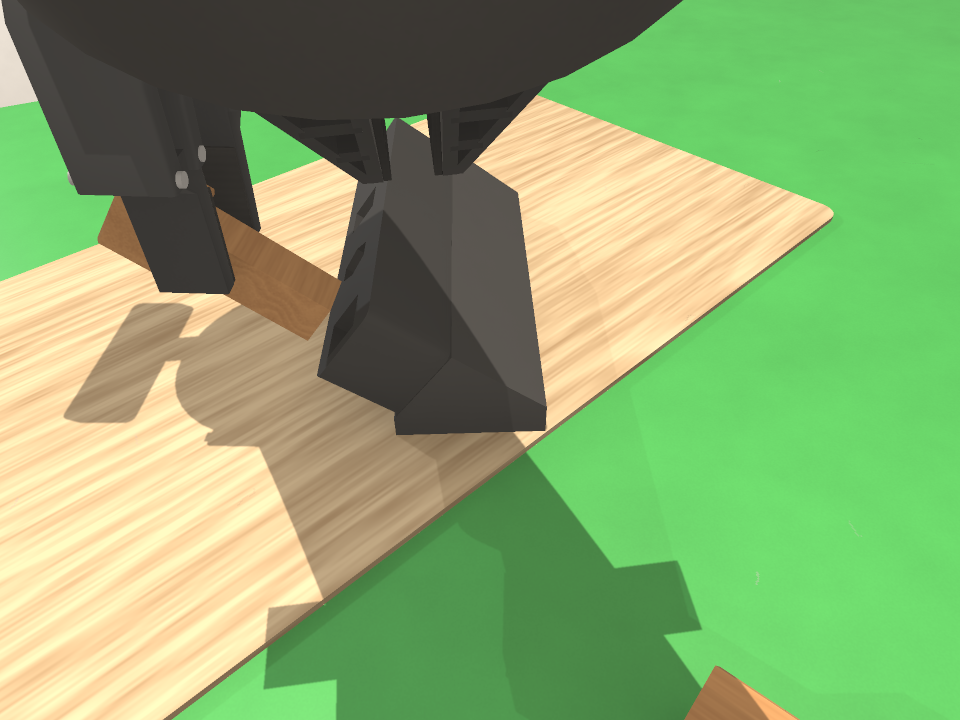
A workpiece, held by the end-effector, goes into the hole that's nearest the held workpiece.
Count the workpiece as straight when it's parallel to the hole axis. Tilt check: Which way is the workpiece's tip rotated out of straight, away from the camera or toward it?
The tip is rotated 4° toward the camera.

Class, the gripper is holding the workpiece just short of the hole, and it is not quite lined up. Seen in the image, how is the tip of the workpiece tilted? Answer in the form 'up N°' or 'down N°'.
down 3°

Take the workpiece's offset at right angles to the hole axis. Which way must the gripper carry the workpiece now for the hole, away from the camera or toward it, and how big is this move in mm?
Toward the camera, 4 mm.

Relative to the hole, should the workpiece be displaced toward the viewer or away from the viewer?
Toward the viewer

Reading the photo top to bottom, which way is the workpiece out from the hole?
Toward the top
